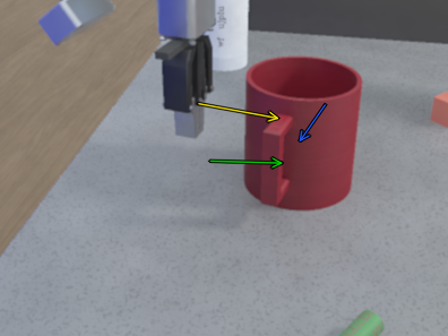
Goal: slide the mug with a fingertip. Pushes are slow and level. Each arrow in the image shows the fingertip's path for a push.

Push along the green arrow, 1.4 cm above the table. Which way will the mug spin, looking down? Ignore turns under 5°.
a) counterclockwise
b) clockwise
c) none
b
